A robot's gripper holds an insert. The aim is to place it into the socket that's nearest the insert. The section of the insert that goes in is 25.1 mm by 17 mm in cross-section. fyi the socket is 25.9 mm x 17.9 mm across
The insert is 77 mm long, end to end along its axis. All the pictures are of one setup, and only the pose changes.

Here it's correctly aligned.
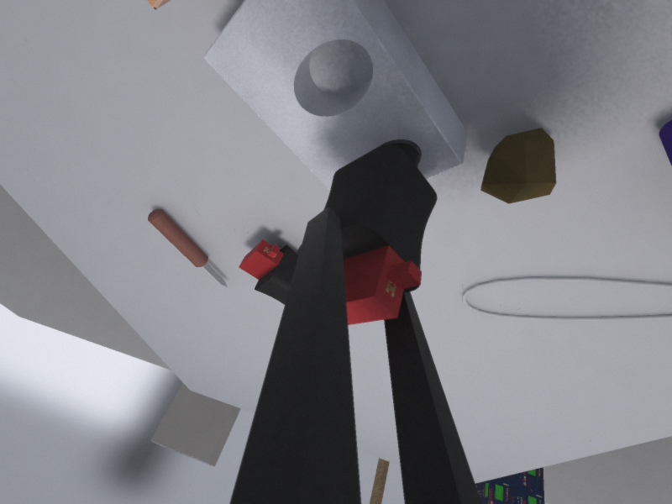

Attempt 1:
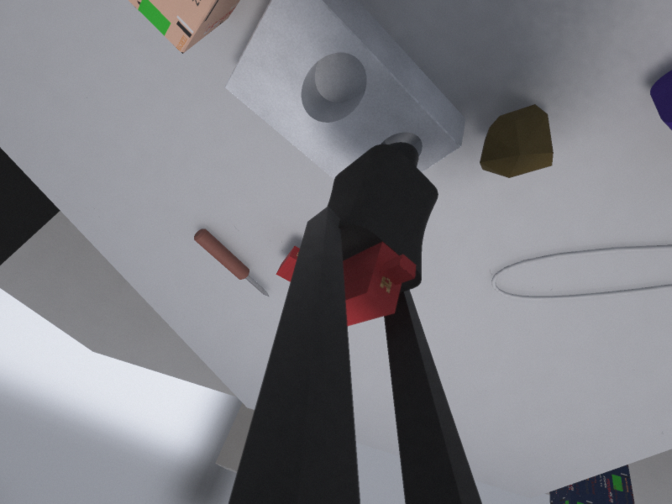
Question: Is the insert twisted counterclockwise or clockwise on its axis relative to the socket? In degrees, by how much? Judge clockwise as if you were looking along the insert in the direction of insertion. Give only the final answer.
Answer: 1° clockwise

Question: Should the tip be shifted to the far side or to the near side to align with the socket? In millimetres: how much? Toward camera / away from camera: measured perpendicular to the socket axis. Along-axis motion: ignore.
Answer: 7.1 mm to the far side
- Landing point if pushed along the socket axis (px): [400, 139]
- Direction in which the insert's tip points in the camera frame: [0.30, -0.75, 0.59]

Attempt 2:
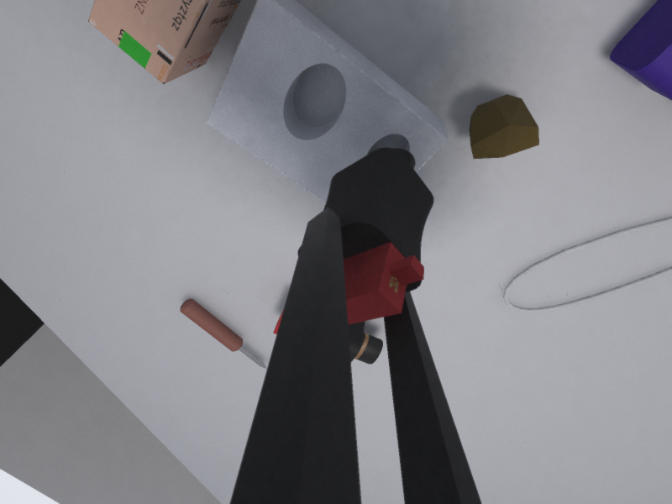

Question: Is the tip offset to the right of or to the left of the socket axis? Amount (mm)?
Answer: 1.6 mm right

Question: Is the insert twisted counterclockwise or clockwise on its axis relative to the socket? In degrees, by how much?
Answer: 17° clockwise

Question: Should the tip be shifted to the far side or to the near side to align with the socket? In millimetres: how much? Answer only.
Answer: 2.2 mm to the far side
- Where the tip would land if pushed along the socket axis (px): [390, 154]
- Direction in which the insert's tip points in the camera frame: [0.27, -0.72, 0.64]
